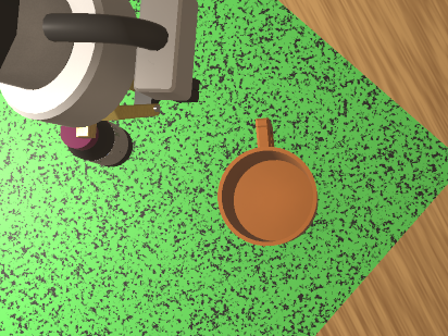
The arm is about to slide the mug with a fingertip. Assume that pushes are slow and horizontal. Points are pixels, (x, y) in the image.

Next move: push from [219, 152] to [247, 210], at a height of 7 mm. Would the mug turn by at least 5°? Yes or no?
Yes
